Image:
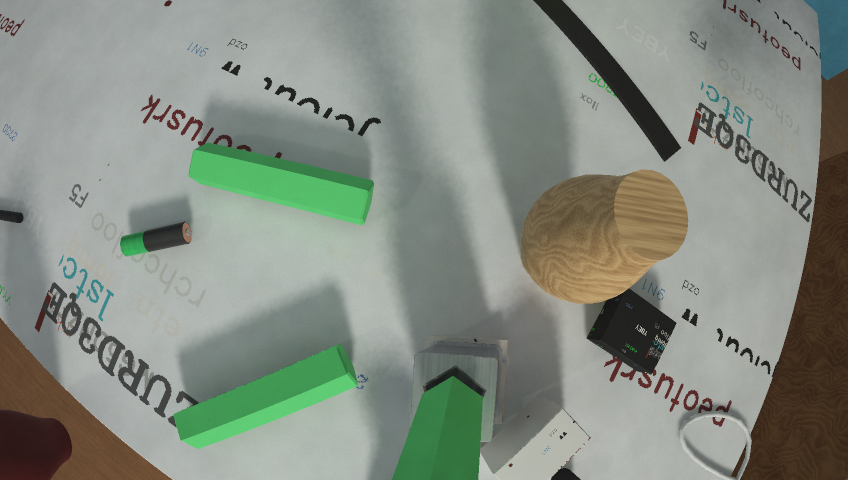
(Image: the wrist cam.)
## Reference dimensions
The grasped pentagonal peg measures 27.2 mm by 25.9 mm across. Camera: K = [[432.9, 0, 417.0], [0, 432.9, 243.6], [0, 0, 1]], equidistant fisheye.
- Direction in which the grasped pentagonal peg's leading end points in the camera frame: [0.16, -0.11, 0.98]

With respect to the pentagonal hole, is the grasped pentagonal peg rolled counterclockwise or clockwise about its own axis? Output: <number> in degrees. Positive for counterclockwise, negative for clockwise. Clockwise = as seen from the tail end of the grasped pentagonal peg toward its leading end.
1
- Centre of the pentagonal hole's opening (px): [453, 398]

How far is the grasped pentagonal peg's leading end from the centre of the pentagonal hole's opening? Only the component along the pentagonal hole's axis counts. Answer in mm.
Unclear when looking along the axis: roughly 0 to 8 mm. A side view would help.

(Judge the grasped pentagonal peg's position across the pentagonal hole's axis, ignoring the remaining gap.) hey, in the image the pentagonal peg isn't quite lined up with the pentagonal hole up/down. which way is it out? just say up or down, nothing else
down

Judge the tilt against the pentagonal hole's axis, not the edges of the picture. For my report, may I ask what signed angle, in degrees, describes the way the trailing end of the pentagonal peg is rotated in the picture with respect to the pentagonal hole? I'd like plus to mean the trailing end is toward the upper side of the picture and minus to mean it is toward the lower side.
-16°
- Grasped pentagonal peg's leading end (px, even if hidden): [452, 403]

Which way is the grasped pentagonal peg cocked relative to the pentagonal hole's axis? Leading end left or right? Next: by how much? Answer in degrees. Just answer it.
Left, 1°
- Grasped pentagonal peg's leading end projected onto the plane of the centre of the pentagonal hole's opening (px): [453, 401]
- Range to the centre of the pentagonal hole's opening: 20.4 cm
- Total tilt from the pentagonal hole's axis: 16°
